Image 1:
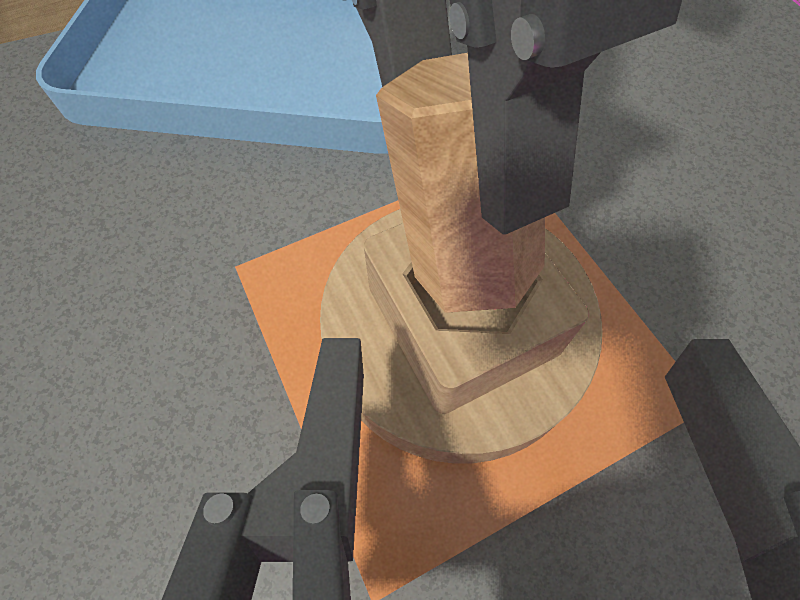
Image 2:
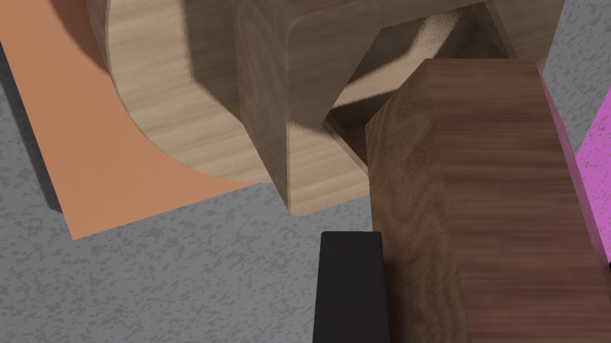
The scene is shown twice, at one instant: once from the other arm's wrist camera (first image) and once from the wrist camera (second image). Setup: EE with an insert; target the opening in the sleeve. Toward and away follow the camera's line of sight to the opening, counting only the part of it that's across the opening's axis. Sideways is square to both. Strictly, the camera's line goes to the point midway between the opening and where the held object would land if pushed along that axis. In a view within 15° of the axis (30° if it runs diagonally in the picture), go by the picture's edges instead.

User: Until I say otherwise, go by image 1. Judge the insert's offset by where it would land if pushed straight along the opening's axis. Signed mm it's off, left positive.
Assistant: -2 mm

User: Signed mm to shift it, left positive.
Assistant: 2 mm

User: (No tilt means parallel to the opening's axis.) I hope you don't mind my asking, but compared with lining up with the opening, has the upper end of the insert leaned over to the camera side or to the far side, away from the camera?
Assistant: Far side

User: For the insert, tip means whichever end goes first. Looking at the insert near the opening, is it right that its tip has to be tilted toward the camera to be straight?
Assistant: No

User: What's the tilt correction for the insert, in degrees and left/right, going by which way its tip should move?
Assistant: 15° left

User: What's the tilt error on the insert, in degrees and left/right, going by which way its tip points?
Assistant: 15° right

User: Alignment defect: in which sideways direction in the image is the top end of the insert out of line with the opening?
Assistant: Left

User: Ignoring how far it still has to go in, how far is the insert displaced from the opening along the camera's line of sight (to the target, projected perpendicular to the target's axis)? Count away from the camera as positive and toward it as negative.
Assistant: -3 mm

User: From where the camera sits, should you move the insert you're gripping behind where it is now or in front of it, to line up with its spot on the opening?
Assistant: Behind

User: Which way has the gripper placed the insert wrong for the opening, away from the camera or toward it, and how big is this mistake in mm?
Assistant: Toward the camera, 3 mm.
